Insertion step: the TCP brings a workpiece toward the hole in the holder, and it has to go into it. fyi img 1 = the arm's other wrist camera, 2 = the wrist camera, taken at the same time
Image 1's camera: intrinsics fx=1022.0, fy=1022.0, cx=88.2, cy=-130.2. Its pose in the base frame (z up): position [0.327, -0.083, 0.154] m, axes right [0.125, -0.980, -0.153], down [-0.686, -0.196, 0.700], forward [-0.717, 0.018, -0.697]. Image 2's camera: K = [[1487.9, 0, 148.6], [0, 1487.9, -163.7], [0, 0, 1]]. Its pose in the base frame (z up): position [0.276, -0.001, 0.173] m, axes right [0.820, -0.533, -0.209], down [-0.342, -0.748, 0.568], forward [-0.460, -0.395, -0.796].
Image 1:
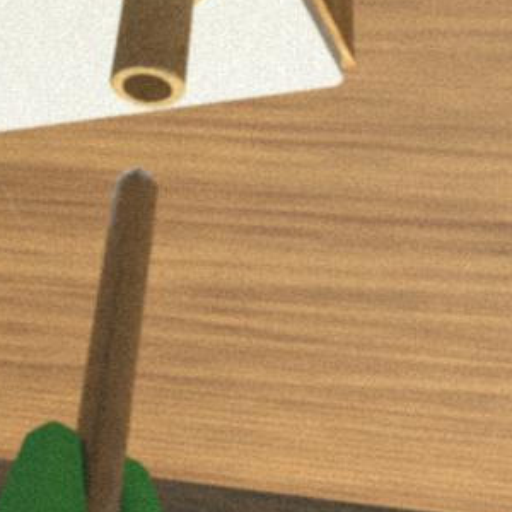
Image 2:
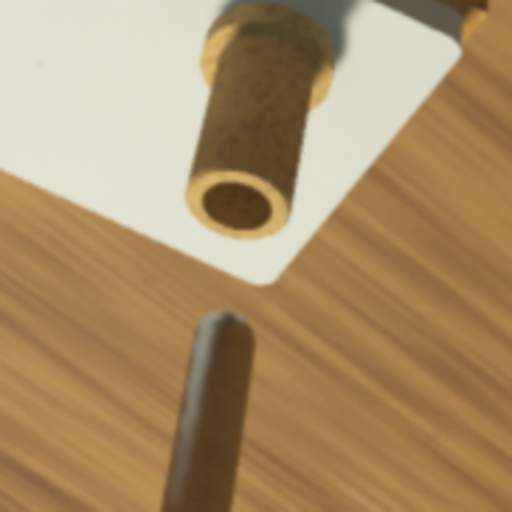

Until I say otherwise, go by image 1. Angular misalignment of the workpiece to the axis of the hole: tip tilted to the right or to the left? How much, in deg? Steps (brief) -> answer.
Tip at [138, 171]
30 mm back along its center line: [105, 406]
If it were straight, that would be at [107, 411]
The difference has a component of 2.3 px to the left
At about 8.87 px/mm, that's 2.3 / 8.87 = 0.3 mm
Its rear end leans asin(0.3 / 30) = 1° that way, so its tip points to the right
=> Right, 1°
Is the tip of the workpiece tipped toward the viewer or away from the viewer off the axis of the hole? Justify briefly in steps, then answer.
If it were straight, the workpiece would be seen about 62° from end-on
It's seen about 59° from end-on
Its rear end leans 62 - 59 = 3° toward the viewer, so its tip points away from the viewer
=> Away
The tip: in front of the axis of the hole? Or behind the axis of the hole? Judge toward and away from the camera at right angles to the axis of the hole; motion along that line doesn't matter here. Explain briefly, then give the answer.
Image 1: tip at [138, 171], hole at [147, 88]
Image 2: tip at [228, 318], hole at [237, 206]
Let g be the gap along the axis, d the offset away from image 1's camera, and s the offset to the right in image 1
s ≈ 0.4 mm
In image 1 it looks 11.0 mm out along the axis: 0.84 g + 0.54 d = 11.0
In image 2 it looks 1.4 mm across the axis (right is positive): -0.71 d + 0.7 s = 1.4
Solving: g = 14.1 mm, d = -1.6 mm
=> In front
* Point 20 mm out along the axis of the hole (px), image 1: [129, 217]
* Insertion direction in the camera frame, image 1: [0.15, -0.70, 0.70]
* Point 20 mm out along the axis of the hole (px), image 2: [201, 372]
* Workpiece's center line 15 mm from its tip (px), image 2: [204, 459]
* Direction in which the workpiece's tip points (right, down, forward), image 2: [0.18, -0.54, 0.82]
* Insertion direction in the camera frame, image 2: [0.21, -0.57, 0.80]
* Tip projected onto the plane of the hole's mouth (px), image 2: [251, 204]
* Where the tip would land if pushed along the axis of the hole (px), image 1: [150, 82]
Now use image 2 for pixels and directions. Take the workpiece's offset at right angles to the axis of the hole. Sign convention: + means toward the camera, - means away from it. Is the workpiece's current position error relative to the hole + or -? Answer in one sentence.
The error is +.
